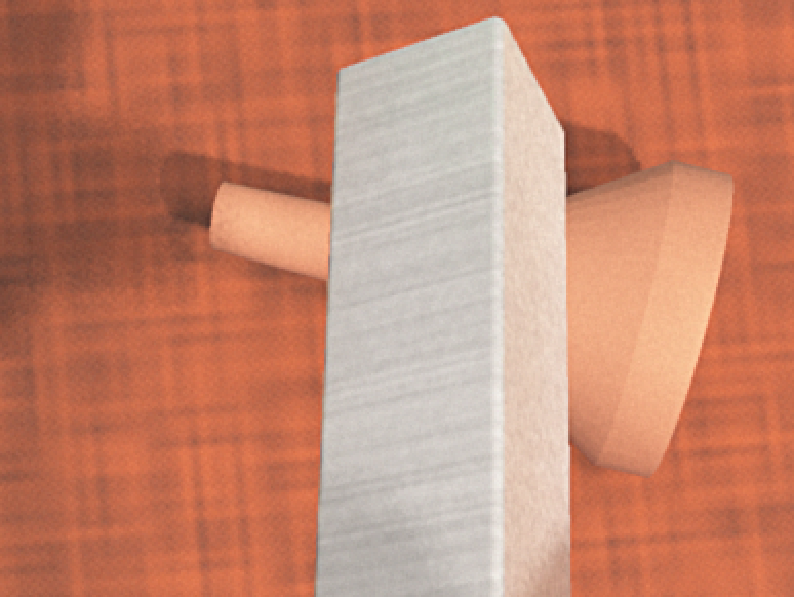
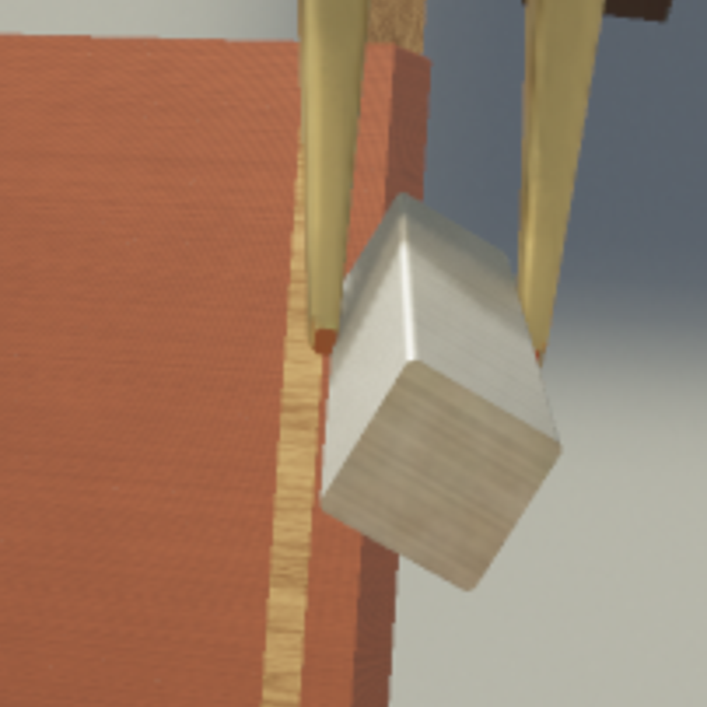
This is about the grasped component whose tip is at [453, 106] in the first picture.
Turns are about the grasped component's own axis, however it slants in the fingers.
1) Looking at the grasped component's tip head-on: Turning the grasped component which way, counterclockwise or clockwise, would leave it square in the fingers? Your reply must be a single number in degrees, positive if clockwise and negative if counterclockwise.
-25
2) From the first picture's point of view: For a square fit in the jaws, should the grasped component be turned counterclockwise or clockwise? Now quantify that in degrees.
25° clockwise
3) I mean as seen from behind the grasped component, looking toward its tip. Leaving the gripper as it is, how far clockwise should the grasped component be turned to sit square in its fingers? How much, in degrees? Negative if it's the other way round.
25
